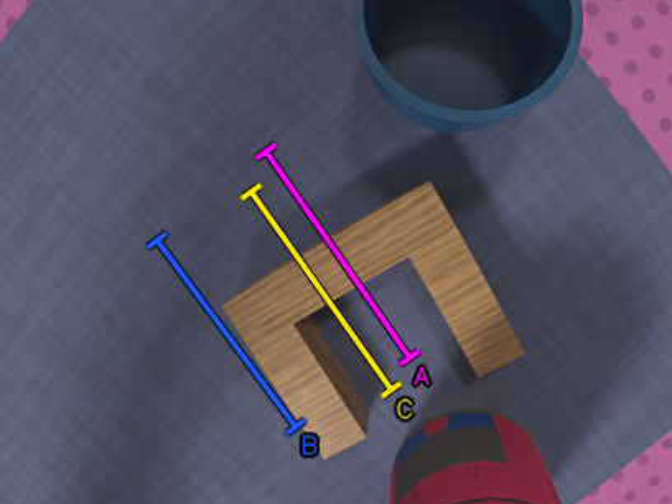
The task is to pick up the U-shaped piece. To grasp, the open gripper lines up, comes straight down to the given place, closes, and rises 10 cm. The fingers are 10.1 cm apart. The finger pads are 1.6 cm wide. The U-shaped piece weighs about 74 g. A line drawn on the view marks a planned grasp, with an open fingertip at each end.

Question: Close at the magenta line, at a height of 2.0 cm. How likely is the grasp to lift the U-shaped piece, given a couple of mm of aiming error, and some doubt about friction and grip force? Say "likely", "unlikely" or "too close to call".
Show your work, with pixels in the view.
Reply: Open fingertips: (266, 151) and (409, 357)
Way in: clear.
The fingers overlap it by 0.8 cm from their tips.
Width at the pads: 2.0 cm
Once gripped, the pads press on it head-on.
Weight: about 74 g
Center of mass: (365, 305), 2.1 cm horizontally from the middle of where it's gripped
The pads can hold that.
Answer: likely
